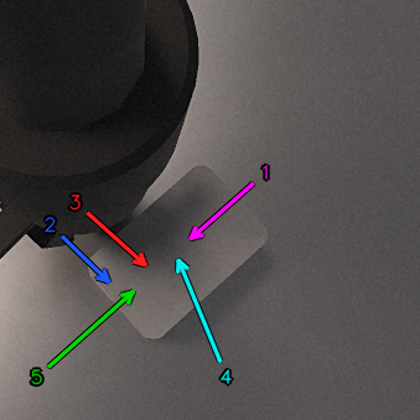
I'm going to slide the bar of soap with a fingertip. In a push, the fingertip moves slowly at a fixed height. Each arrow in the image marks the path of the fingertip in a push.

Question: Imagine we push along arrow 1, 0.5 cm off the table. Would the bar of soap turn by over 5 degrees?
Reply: No
